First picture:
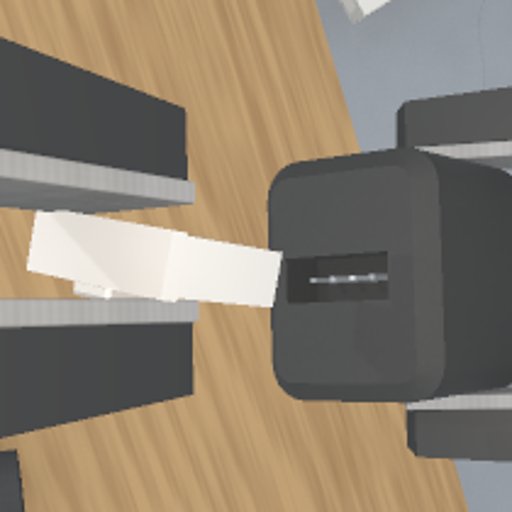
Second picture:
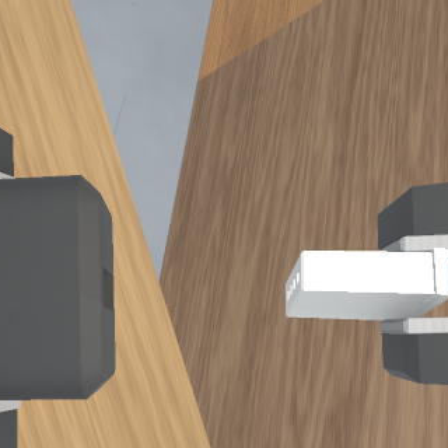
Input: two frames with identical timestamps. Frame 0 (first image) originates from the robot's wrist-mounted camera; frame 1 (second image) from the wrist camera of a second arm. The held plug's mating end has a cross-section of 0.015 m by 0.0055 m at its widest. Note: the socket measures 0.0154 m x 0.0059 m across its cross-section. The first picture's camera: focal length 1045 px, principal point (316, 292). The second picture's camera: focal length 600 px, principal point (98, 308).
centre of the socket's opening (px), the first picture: (335, 278)
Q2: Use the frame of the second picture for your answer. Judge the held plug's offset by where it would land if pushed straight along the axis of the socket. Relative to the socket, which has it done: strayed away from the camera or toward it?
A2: toward
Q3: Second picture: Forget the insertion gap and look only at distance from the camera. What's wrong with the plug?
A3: Too close to the camera.
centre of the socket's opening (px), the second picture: (108, 290)
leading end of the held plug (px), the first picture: (219, 268)
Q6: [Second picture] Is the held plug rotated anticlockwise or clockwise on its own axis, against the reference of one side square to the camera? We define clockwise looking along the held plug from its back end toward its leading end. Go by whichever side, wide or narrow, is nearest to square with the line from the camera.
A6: clockwise
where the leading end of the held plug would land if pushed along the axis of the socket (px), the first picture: (360, 273)
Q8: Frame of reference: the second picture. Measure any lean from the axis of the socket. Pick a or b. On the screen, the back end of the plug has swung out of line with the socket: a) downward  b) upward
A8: a
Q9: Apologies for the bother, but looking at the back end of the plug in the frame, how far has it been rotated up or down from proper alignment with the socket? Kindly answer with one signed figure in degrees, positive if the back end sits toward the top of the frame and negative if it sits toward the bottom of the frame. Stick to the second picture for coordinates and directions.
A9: -3.3°
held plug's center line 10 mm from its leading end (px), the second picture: (367, 288)
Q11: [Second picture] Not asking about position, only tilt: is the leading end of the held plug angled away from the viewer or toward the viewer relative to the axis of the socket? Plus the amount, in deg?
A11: away, 3.3°
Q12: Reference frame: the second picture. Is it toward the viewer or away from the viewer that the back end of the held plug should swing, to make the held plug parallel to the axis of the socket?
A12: away
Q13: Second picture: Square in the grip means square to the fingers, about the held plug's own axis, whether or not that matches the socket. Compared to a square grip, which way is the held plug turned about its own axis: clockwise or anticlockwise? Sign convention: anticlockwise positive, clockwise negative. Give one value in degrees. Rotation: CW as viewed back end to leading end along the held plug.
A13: -12.1
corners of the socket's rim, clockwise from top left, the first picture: (285, 258), (387, 251), (388, 299), (287, 303)
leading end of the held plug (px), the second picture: (292, 286)
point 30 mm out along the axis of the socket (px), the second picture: (309, 284)
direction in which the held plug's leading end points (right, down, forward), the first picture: [0.53, 0.07, 0.85]
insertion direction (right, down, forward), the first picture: [0.57, 0.00, 0.82]
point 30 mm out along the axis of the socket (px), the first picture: (172, 273)
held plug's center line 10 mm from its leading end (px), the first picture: (155, 259)
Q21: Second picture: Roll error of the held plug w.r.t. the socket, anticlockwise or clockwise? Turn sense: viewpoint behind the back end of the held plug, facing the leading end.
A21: clockwise
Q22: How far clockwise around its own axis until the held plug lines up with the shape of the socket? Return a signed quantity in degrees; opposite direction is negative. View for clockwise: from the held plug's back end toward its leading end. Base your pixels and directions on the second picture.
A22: -12.0
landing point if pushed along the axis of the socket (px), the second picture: (105, 291)
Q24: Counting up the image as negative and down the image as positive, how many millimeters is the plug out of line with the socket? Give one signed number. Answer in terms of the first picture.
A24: -1 mm
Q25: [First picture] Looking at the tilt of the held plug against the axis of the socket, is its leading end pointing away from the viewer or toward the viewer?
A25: away
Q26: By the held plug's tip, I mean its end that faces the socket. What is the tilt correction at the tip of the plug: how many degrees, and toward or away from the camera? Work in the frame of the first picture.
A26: 2.8° toward the camera
